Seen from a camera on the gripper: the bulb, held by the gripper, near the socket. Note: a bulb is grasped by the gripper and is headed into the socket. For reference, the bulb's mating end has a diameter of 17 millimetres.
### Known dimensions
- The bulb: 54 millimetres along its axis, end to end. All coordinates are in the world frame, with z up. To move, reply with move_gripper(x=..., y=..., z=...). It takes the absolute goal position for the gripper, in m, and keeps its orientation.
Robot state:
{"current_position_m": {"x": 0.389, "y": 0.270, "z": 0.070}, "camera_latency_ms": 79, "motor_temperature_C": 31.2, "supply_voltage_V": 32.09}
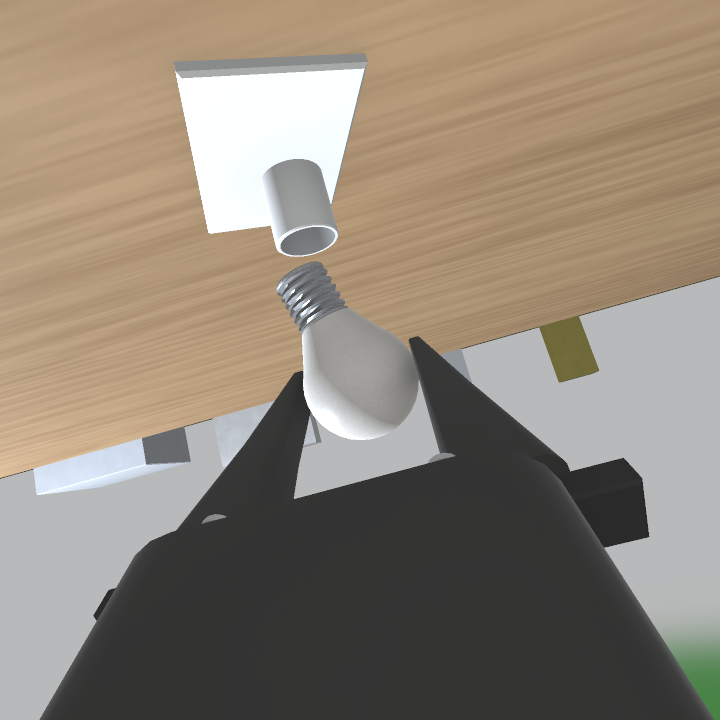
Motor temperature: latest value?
31.2 C
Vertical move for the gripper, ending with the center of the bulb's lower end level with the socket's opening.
move_gripper(x=0.389, y=0.270, z=0.058)
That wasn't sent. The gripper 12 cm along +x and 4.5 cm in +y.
move_gripper(x=0.509, y=0.315, z=0.070)
